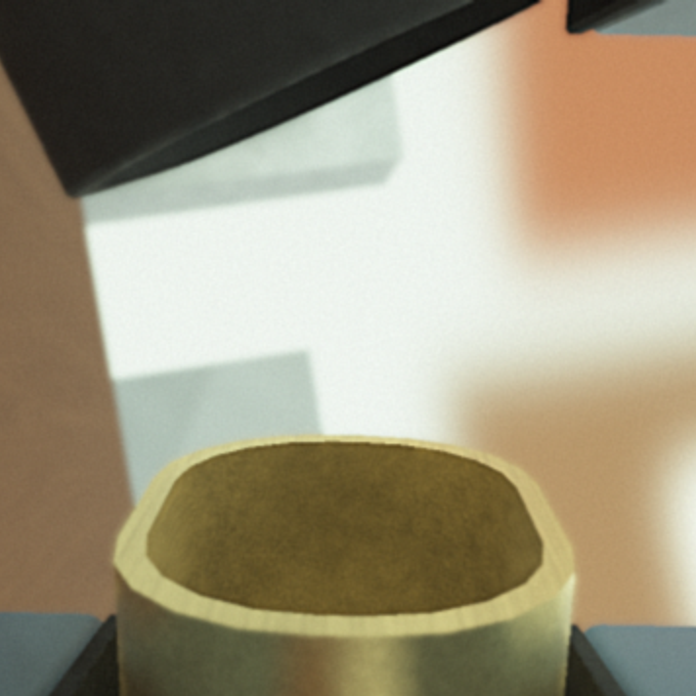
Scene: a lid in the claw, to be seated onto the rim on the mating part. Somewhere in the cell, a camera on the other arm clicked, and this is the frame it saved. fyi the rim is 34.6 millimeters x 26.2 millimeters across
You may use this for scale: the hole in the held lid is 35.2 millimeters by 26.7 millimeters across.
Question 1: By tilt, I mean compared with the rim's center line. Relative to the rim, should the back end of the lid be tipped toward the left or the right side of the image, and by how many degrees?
Toward the right side, 24.4 degrees
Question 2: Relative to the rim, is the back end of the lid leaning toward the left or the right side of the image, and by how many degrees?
Toward the left side, 24.4 degrees
